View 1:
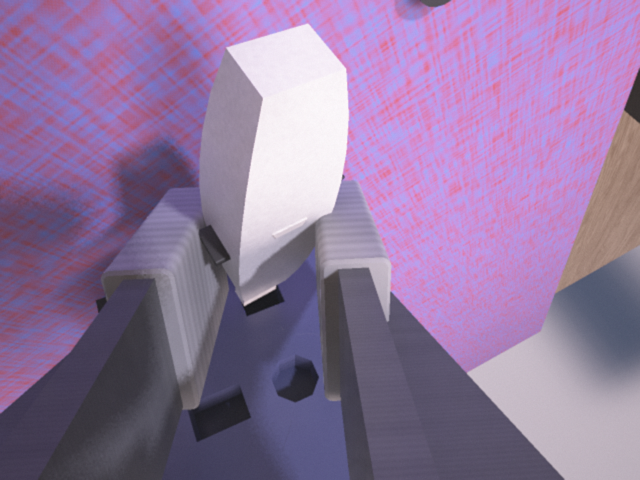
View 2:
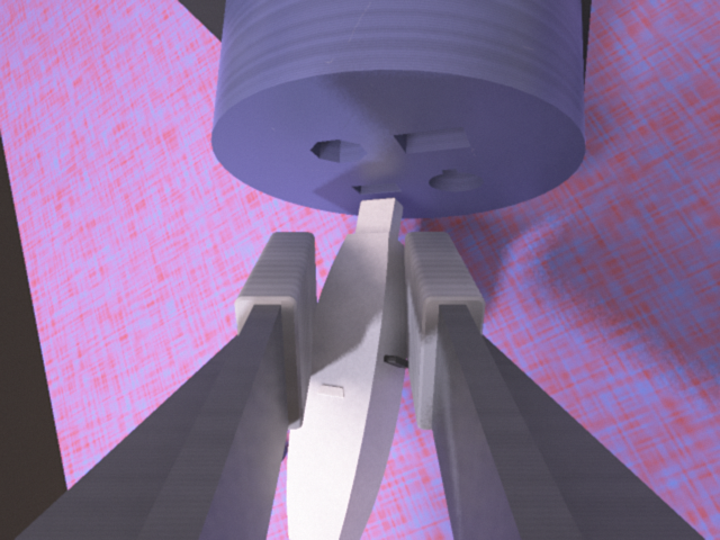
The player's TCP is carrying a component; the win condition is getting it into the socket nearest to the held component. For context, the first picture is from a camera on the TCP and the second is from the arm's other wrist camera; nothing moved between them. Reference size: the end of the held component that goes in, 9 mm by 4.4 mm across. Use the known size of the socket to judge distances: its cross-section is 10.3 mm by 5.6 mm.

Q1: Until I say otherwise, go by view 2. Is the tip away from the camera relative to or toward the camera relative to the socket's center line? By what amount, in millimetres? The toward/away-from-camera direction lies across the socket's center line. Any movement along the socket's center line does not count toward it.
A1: Away, 1.0 mm
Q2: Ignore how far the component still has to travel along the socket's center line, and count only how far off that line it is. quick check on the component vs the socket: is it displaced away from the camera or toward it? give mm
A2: away from the camera, 1.0 mm
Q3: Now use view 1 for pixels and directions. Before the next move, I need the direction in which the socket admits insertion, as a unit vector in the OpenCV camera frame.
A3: [-0.05, 0.54, 0.84]
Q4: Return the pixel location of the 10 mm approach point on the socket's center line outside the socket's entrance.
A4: x=259, y=281
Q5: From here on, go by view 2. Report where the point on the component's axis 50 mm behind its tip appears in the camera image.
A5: x=343, y=423
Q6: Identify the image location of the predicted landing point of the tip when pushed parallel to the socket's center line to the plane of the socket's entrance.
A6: x=382, y=190
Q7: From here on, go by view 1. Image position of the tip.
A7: x=255, y=290
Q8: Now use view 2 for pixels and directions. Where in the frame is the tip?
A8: x=382, y=203
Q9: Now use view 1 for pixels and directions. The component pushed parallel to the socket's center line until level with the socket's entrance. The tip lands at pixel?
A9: x=256, y=296
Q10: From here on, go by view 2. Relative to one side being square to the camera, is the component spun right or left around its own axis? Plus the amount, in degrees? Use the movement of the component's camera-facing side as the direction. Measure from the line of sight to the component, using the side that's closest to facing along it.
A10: Left, 32.1°
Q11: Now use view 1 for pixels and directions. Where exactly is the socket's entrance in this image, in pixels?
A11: x=261, y=299
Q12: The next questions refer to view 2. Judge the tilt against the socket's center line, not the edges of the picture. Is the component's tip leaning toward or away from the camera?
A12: It's leaning away from the camera.
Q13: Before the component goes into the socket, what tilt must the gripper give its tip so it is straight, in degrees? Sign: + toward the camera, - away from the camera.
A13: +6.4°
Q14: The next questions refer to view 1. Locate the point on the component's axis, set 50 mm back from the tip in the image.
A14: x=270, y=177
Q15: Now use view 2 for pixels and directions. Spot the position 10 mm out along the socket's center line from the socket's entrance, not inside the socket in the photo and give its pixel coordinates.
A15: x=374, y=230
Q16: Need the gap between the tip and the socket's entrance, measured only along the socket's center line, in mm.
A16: 3.1 mm
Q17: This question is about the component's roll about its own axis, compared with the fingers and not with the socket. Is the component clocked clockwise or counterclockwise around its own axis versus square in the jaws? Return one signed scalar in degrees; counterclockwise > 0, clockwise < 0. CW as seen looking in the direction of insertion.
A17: 30.4
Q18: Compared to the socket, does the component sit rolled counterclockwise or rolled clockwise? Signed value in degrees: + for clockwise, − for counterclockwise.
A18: -9.7
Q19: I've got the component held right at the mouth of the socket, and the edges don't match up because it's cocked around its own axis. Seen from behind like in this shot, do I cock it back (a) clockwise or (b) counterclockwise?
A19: a
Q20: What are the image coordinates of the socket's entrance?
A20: x=376, y=189
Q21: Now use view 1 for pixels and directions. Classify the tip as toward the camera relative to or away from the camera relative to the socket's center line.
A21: Away
